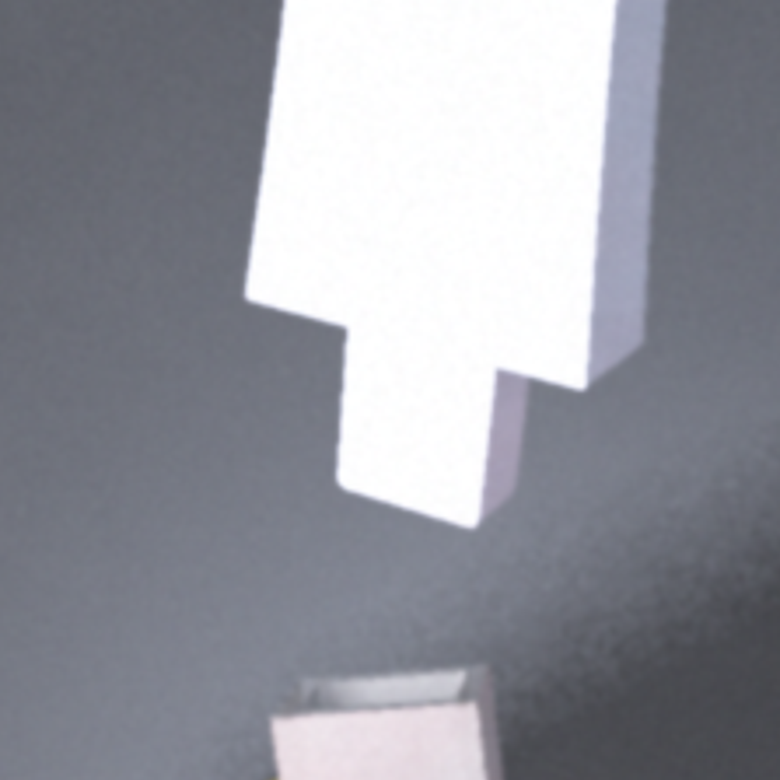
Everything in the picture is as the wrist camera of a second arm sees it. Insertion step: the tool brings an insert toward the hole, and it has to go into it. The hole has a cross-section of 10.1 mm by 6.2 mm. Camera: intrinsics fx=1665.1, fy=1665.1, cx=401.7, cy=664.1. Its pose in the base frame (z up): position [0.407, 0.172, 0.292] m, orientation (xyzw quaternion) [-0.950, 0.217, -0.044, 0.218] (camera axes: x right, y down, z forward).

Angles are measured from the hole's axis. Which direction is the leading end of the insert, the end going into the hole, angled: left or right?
left
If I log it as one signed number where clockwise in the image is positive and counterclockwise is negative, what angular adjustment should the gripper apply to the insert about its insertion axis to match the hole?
-21°
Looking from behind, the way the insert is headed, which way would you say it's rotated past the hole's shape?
Clockwise.
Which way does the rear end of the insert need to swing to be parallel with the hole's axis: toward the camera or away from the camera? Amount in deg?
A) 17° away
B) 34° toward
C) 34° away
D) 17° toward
A
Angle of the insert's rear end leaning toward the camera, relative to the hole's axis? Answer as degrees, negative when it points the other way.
17
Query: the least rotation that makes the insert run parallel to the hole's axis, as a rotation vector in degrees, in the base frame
[-19, -1, 8]
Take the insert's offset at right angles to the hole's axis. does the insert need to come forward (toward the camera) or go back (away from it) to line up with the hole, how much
back, 4 mm
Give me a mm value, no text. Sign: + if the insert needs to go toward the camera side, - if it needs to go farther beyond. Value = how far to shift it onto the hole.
-4
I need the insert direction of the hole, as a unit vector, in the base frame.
[-0.22, -0.73, -0.64]
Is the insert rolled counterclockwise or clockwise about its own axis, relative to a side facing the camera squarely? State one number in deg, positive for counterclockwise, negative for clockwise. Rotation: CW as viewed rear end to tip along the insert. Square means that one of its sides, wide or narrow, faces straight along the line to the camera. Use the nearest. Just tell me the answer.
-25
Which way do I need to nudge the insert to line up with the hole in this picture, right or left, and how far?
Left, 4 mm
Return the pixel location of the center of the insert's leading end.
(426, 491)
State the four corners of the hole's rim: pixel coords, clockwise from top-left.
(316, 684), (465, 671), (455, 698), (298, 711)
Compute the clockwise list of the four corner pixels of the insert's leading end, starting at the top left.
(343, 486), (383, 459), (509, 496), (472, 526)
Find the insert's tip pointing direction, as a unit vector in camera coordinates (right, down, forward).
[-0.08, 0.85, 0.52]
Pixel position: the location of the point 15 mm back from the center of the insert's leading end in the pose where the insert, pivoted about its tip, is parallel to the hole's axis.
(395, 237)
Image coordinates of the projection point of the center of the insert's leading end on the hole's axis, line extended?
(357, 489)
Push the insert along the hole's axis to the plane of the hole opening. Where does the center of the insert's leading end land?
(451, 700)
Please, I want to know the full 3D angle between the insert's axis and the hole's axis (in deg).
20
